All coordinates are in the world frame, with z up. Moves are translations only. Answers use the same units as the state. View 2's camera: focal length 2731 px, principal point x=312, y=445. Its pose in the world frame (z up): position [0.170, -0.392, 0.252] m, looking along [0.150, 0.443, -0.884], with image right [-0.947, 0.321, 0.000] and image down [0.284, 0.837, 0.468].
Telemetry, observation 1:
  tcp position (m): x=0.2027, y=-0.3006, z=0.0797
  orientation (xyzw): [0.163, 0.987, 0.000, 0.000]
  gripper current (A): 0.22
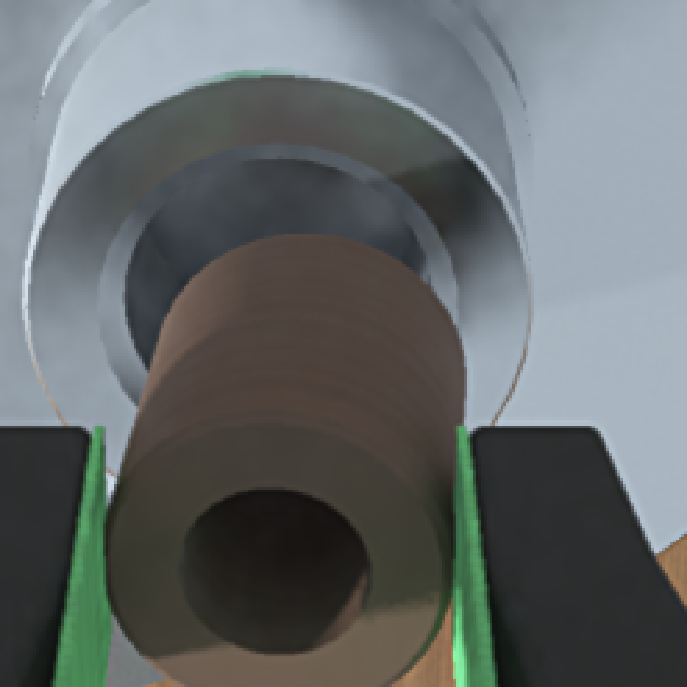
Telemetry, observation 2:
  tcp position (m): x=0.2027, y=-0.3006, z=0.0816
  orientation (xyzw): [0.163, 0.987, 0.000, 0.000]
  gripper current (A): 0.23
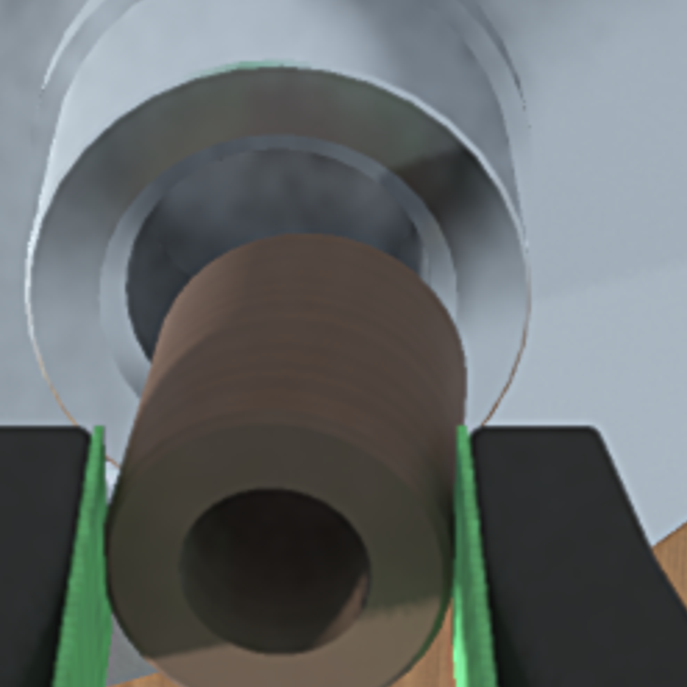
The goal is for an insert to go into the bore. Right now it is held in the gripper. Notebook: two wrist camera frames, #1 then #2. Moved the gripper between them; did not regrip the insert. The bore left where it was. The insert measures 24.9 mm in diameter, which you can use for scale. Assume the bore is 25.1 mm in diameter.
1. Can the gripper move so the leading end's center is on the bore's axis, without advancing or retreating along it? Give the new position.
x=0.2042, y=-0.3045, z=0.0816
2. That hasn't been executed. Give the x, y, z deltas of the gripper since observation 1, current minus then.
x=0.0000, y=0.0000, z=0.0019
